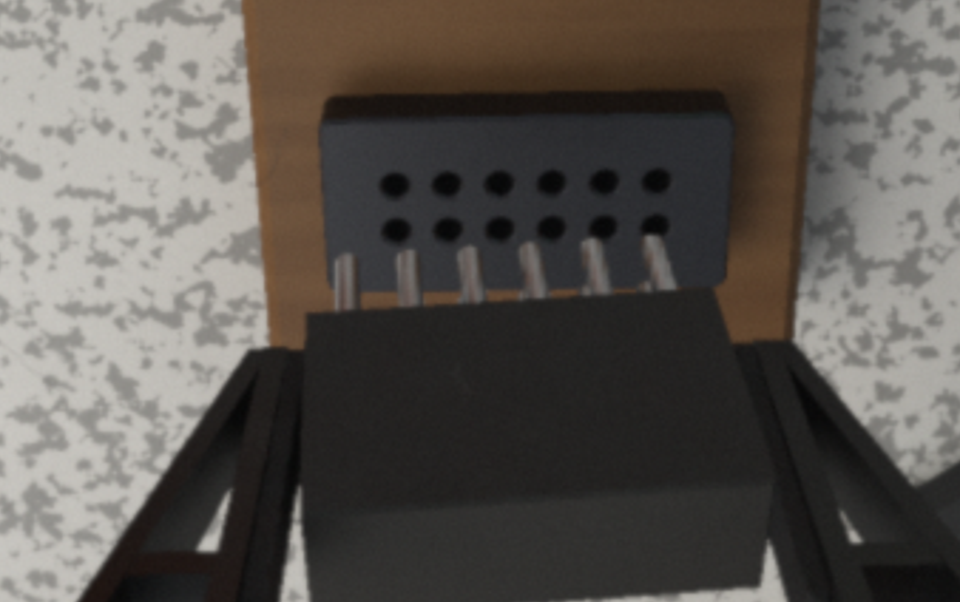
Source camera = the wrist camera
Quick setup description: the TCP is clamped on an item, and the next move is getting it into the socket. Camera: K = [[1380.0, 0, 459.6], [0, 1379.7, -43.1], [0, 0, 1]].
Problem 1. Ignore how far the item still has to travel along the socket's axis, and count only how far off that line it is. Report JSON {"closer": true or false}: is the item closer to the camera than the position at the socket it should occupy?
{"closer": true}

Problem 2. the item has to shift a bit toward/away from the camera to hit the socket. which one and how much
away, 4.3 mm

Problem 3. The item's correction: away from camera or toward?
Away from the camera.

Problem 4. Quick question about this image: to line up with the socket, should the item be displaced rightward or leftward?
It should be displaced rightward.

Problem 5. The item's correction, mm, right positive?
2.8 mm

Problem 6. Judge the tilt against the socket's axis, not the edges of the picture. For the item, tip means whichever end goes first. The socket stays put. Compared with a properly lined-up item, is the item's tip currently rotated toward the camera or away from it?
The tip is rotated 9° toward the camera.

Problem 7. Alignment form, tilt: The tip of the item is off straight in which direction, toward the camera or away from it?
The tip is off straight by 9° toward the camera.

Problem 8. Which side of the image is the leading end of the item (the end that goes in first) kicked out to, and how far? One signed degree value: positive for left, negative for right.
4°
